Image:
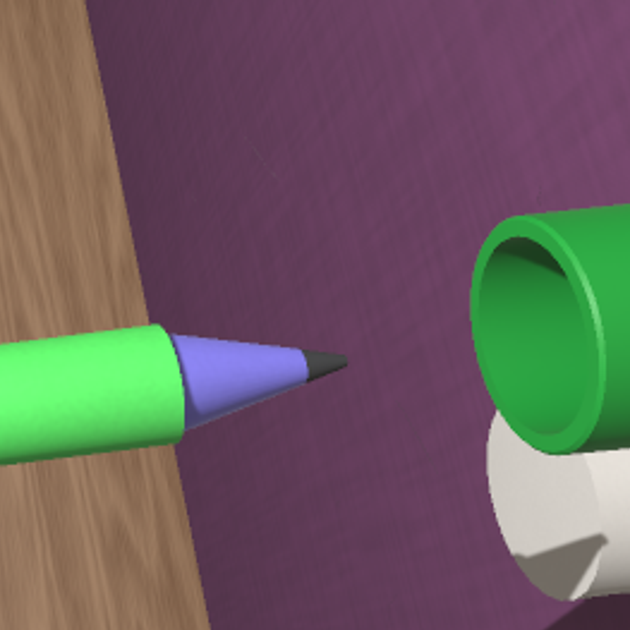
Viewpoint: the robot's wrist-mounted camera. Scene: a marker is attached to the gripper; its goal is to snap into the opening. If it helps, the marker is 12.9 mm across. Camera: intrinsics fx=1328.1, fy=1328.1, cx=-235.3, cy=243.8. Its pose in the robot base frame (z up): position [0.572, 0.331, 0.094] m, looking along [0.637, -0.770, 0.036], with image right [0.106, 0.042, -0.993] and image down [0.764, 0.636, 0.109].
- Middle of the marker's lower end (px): (345, 360)
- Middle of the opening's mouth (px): (529, 335)
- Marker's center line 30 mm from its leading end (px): (66, 396)
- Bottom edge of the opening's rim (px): (547, 435)
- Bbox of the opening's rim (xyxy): [478, 236, 587, 434]
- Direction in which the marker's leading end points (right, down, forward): [0.99, -0.13, -0.01]
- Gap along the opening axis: 17.7 mm
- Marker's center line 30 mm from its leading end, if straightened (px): (64, 390)
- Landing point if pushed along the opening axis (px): (512, 343)
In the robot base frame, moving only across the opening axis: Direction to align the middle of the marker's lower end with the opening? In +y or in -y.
+y
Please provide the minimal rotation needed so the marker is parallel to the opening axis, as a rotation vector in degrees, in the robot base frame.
[2, 0, 0]
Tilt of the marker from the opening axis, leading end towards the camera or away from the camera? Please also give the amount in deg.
Away, 1 degree
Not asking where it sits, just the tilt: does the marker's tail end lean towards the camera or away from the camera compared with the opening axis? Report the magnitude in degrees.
Towards, 1 degree
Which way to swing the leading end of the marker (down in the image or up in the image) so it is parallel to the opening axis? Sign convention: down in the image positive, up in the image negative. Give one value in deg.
1
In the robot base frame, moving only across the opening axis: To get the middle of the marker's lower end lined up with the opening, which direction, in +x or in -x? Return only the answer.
-x
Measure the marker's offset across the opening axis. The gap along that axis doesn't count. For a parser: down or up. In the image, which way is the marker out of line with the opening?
down
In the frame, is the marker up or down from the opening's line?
It's down from the line in the frame.
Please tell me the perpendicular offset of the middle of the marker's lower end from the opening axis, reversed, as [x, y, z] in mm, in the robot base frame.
[-3.1, 2.0, 0.0]
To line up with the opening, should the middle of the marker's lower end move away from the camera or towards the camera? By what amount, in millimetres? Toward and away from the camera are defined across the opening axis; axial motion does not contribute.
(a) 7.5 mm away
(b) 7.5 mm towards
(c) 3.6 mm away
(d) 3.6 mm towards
d
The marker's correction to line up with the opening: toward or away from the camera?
Toward
